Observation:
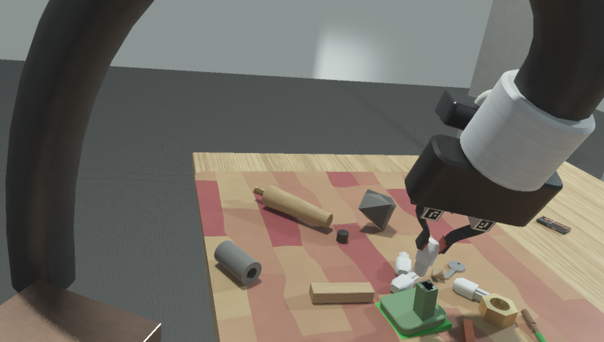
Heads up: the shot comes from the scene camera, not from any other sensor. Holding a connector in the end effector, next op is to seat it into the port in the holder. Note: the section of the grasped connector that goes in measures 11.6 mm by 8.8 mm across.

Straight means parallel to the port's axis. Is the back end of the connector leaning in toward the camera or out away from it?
away
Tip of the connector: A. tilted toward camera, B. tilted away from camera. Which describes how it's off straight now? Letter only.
A
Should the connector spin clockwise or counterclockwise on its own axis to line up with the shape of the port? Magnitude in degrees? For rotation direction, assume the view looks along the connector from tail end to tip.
Hard to tell from this view: probably between 19° clockwise and 13° counterclockwise. I'd look again from closer, or from another side.
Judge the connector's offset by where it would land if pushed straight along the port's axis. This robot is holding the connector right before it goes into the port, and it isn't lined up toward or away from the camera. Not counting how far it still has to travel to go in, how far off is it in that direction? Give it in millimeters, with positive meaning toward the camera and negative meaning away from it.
-14.1 mm
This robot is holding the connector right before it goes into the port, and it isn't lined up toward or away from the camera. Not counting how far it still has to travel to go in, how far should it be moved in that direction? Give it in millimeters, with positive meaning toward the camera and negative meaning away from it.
+14.1 mm
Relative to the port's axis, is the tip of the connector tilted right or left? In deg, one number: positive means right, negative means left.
-14
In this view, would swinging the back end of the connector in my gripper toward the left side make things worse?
No
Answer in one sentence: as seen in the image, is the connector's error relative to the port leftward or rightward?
Its error is leftward.
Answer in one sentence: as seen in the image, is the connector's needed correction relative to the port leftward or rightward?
Its needed correction is rightward.
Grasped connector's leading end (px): [417, 273]
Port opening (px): [427, 285]
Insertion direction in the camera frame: [-0.01, 0.90, 0.44]
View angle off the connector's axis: 62°
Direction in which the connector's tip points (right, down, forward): [-0.28, 0.89, 0.37]
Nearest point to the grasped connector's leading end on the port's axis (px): [427, 284]
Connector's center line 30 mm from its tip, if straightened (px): [421, 248]
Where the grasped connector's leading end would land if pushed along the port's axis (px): [417, 274]
